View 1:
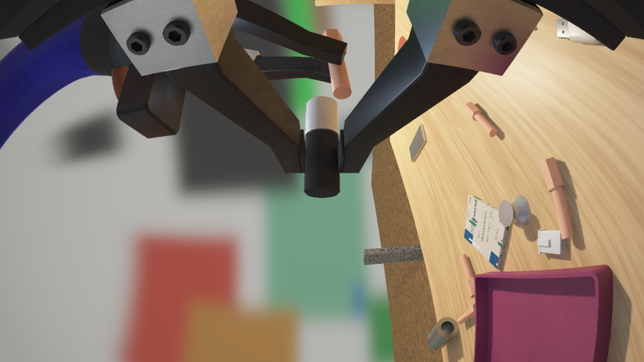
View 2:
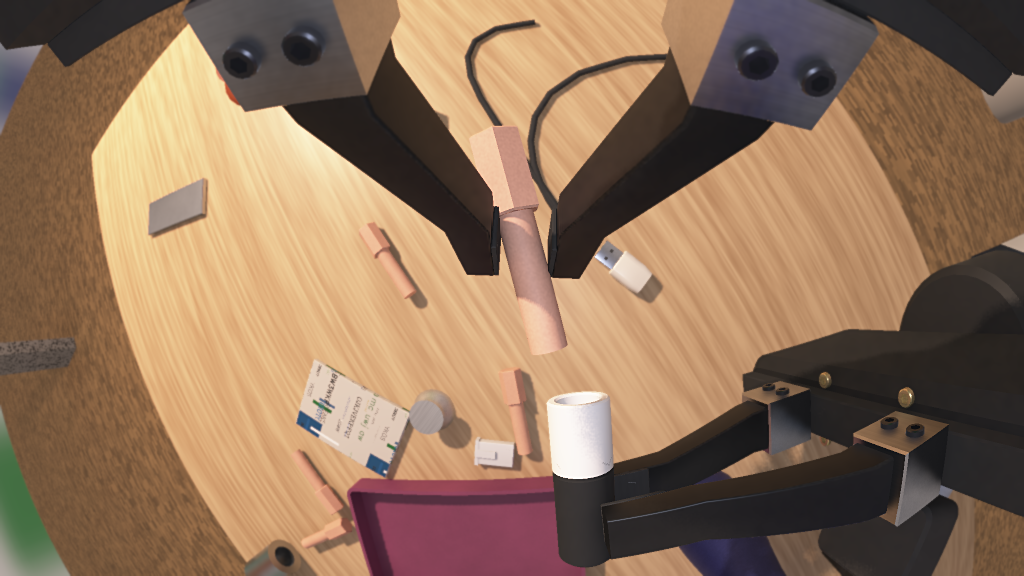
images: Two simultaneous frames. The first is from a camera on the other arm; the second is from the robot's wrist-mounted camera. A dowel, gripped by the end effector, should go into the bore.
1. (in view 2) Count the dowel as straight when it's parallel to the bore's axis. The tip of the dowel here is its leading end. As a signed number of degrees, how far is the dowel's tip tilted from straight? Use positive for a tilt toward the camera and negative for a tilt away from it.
-5°
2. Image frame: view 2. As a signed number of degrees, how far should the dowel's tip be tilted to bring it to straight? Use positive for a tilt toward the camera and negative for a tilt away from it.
+5°
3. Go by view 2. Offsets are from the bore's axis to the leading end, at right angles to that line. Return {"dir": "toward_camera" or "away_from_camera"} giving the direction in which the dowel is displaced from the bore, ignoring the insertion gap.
{"dir": "away_from_camera"}
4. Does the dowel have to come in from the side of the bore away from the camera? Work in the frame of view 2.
Yes
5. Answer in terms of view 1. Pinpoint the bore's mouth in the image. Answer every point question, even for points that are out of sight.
[322, 104]
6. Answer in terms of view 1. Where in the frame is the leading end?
[342, 92]
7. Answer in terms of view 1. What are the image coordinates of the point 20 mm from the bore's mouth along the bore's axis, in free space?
[322, 70]
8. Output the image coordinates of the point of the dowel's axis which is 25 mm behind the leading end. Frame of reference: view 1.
[336, 61]
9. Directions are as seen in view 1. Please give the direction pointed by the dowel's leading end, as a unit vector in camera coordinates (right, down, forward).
[0.08, 0.89, -0.45]
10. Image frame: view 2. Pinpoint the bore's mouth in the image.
[578, 398]
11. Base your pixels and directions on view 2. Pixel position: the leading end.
[549, 349]
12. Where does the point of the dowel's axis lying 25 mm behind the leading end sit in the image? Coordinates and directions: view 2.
[522, 242]
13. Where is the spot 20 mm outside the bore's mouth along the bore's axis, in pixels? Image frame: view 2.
[569, 302]
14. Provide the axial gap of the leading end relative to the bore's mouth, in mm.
10.0
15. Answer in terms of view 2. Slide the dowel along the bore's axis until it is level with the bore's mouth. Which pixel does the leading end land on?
[553, 391]
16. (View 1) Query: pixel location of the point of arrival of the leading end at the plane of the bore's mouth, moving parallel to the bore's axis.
[343, 110]
